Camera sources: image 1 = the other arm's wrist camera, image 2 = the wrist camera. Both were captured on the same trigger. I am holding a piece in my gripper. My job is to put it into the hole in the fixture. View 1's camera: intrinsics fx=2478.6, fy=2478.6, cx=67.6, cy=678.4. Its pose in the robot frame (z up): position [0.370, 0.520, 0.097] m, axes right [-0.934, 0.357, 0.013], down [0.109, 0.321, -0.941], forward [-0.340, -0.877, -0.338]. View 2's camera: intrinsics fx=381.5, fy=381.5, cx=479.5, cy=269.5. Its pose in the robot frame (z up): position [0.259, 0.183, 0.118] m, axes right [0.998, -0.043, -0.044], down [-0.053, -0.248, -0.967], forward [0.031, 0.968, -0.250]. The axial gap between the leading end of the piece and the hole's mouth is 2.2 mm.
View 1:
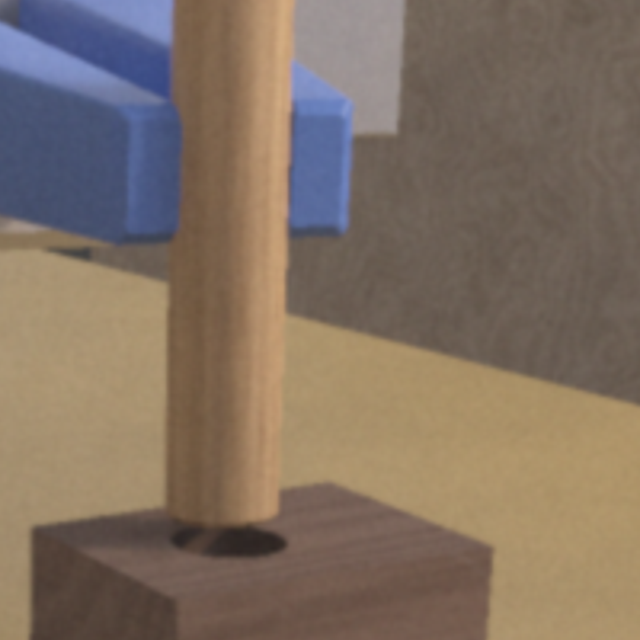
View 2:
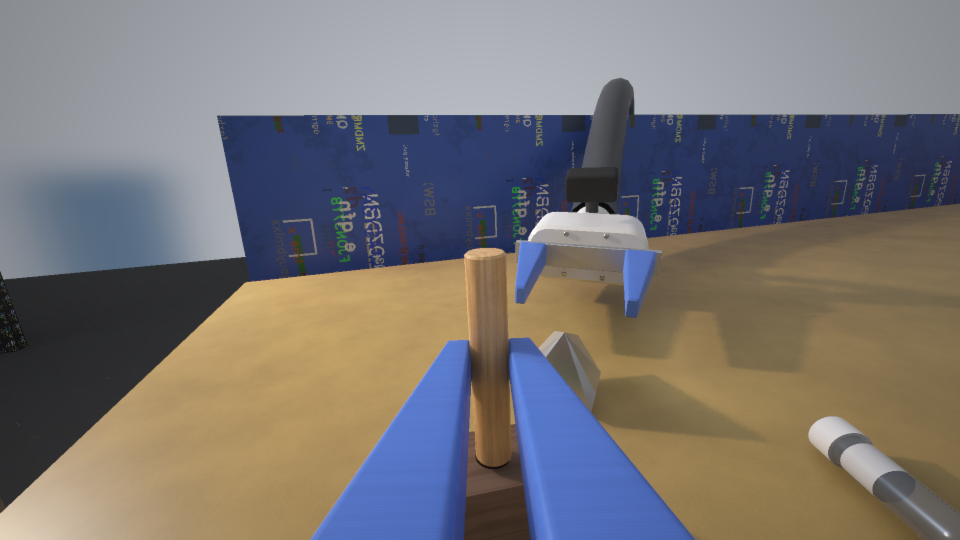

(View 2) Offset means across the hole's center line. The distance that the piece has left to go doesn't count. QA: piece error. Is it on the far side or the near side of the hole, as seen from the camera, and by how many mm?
Near side, 2 mm
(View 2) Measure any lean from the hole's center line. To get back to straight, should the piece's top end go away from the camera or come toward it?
Away
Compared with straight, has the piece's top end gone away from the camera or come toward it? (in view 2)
Toward
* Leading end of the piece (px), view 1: [220, 516]
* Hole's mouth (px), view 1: [229, 541]
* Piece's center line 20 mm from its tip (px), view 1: [225, 326]
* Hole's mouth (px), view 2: [493, 455]
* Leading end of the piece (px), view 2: [493, 454]
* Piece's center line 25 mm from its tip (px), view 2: [491, 390]
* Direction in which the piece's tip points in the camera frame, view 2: [0.05, 0.96, 0.29]
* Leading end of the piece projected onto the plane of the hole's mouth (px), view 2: [494, 460]
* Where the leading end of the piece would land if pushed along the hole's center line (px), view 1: [220, 536]
